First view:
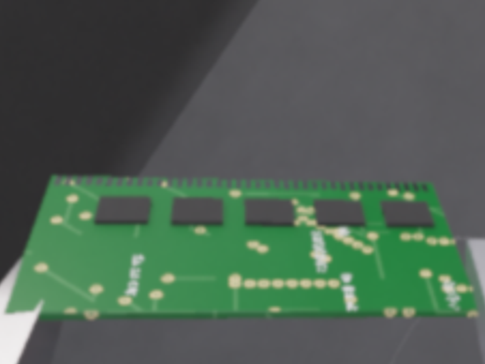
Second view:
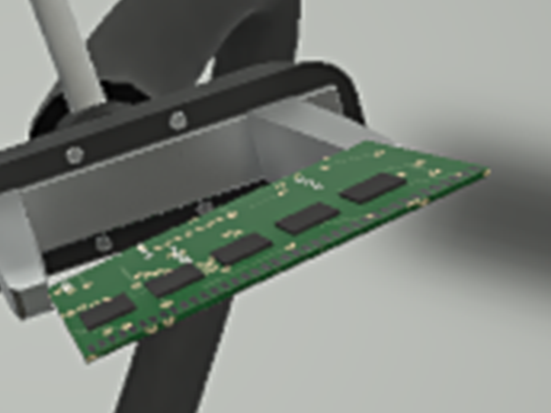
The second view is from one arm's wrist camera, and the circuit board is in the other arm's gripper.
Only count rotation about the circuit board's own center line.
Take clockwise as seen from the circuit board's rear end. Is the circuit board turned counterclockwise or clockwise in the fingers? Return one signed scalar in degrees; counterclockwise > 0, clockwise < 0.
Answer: -5
